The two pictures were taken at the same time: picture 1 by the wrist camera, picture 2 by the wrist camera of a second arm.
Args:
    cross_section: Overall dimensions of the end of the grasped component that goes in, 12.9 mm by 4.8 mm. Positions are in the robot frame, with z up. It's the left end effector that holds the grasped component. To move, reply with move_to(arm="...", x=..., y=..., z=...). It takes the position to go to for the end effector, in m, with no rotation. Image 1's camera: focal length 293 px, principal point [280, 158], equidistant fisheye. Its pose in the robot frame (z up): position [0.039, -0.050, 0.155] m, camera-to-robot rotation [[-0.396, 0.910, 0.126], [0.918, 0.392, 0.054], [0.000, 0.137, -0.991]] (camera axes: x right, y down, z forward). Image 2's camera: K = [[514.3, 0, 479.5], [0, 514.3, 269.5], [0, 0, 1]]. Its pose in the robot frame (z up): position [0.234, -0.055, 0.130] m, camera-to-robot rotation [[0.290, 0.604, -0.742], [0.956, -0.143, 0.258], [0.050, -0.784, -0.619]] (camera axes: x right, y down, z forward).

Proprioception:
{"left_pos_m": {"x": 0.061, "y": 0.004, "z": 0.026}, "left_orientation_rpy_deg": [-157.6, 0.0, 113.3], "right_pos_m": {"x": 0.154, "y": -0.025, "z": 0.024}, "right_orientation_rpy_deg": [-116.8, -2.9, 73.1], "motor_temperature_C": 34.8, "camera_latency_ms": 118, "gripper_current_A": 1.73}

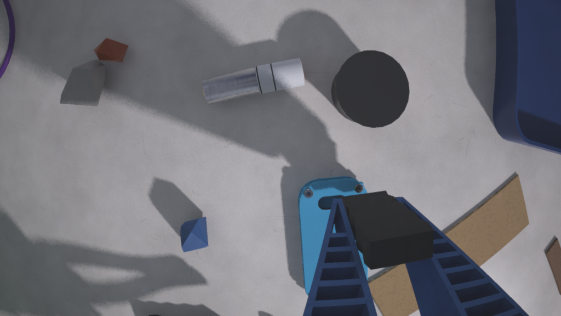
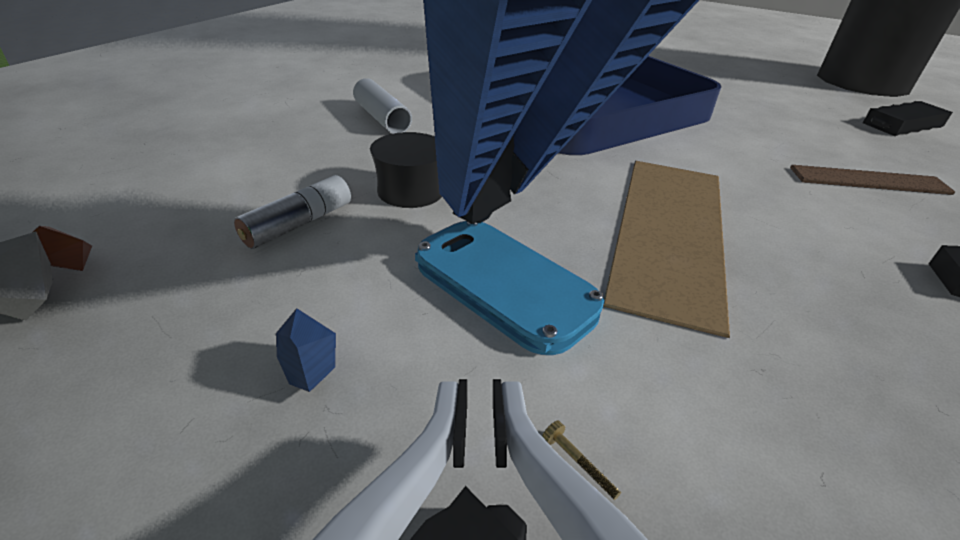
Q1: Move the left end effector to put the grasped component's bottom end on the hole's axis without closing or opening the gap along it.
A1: move_to(arm="left", x=0.068, y=-0.008, z=0.026)

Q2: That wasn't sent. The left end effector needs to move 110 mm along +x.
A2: move_to(arm="left", x=0.171, y=0.004, z=0.026)
